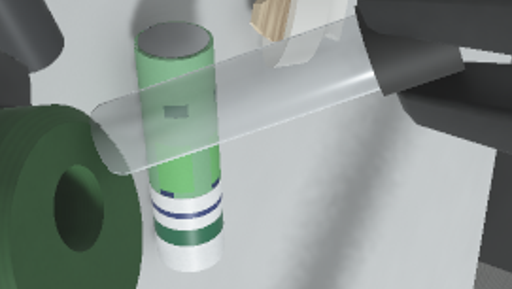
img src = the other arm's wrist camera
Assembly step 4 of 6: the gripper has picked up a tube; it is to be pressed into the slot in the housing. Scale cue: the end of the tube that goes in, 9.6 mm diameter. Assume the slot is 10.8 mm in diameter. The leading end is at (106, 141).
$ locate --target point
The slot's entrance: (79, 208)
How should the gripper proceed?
Swing the tube's tail end 15° toward the bottom of the picture and 11° nearer to the camera, pivoting on its leading end. Move the tube 8 mm toward the bottom of the picture and 5 mm nearer to the camera. Then push it straight in.
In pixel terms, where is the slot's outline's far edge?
(103, 206)
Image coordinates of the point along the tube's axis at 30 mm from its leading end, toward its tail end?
(327, 65)
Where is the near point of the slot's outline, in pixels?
(53, 211)
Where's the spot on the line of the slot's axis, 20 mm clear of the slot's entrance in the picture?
(225, 203)
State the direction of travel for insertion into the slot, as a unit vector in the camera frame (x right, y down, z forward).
[-0.94, 0.03, 0.34]
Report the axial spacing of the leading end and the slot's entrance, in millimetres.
2 mm
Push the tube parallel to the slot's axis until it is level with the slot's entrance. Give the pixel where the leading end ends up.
(96, 142)
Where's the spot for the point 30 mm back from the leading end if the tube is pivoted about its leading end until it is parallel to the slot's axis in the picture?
(327, 127)
